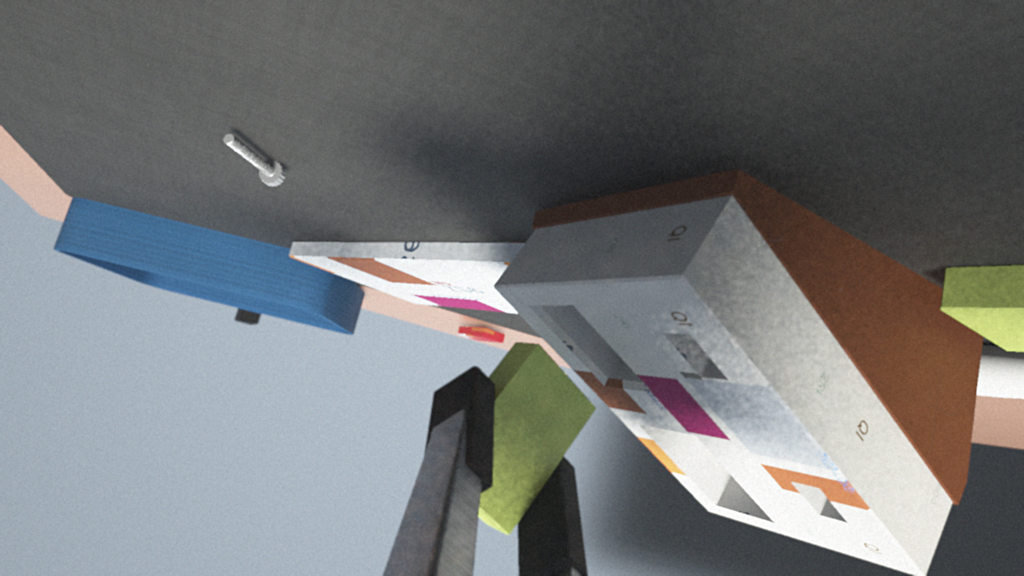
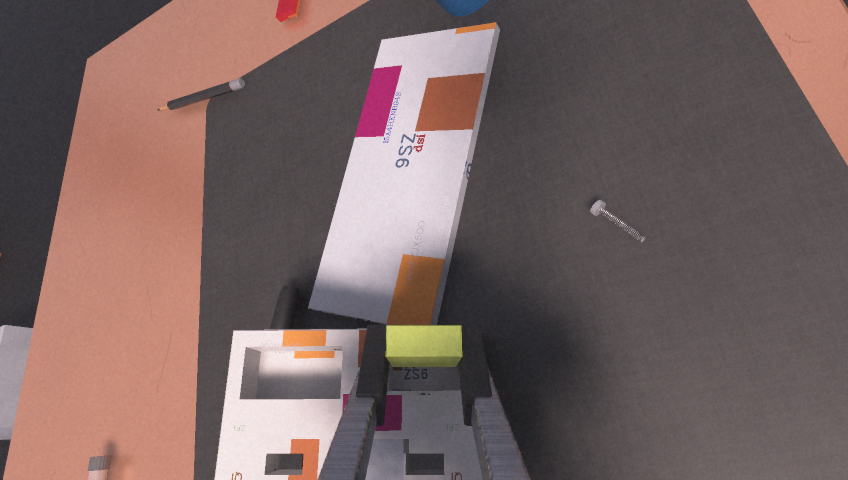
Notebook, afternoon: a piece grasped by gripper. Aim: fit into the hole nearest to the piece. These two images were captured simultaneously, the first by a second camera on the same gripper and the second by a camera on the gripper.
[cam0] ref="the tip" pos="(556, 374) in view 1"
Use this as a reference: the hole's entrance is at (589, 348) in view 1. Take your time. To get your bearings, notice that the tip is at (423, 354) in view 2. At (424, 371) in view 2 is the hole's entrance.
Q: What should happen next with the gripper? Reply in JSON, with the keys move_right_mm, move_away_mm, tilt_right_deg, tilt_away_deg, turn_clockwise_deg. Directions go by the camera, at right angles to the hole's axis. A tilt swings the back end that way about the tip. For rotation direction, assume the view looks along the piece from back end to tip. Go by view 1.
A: {"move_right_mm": 3.4, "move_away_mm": -5.0, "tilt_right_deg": 2, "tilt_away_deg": 1, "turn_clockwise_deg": 0}
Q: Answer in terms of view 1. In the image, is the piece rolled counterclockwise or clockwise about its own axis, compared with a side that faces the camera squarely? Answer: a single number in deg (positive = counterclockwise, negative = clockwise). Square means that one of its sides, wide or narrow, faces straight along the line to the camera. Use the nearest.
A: -32
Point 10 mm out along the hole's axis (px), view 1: (569, 380)
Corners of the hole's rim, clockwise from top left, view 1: (535, 309), (572, 309), (644, 388), (604, 382)
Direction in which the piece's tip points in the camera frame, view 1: [0.59, -0.72, 0.38]
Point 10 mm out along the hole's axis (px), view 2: (423, 369)
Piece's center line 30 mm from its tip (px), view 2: (423, 344)
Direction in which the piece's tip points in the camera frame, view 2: [0.00, 0.34, 0.94]
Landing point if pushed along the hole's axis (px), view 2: (424, 356)
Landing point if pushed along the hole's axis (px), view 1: (574, 347)
